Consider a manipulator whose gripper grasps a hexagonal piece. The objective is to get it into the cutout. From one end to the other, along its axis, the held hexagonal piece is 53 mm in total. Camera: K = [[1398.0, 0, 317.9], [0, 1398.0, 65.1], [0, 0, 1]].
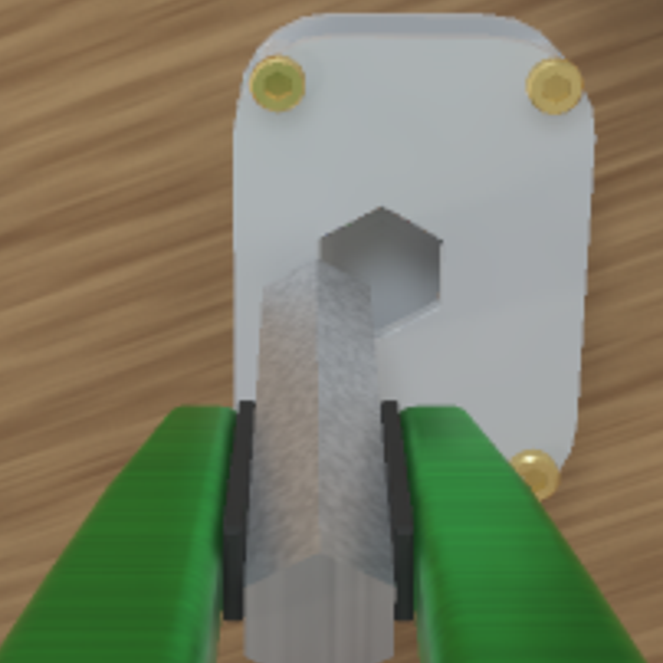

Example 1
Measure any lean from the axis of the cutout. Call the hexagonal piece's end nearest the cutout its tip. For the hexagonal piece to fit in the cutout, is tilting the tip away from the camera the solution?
Yes
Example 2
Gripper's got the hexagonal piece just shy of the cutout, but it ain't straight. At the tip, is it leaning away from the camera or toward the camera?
Toward
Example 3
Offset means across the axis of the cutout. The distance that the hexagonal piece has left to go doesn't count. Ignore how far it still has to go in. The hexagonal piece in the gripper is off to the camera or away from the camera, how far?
Away from the camera, 3 mm.
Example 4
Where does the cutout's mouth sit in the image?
(380, 273)
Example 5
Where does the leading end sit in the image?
(316, 313)
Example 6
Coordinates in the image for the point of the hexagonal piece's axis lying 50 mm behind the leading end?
(319, 596)
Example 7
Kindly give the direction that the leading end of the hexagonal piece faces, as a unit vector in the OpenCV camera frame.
[-0.01, -0.35, 0.94]
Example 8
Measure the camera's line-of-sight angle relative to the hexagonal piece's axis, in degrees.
30 degrees
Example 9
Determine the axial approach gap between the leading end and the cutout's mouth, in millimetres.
3 mm
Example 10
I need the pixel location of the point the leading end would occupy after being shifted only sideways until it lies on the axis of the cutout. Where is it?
(381, 284)
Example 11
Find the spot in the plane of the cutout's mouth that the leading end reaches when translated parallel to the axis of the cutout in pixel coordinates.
(316, 302)
